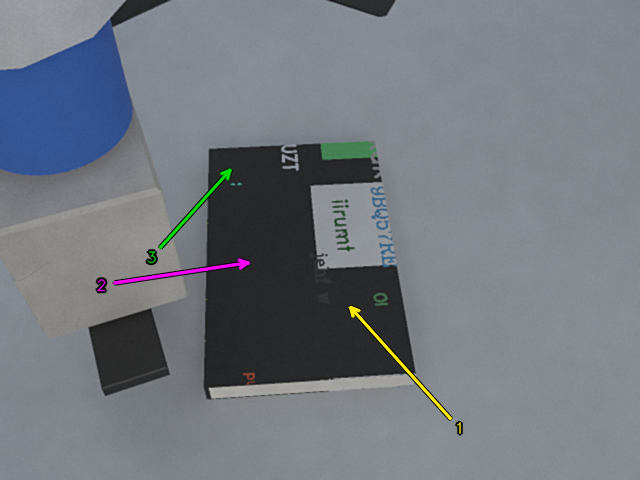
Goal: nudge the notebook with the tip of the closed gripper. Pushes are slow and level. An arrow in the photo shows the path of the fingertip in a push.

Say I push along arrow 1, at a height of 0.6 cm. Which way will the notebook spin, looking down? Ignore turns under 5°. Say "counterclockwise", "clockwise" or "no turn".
no turn

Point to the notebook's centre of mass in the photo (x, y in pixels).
(300, 255)
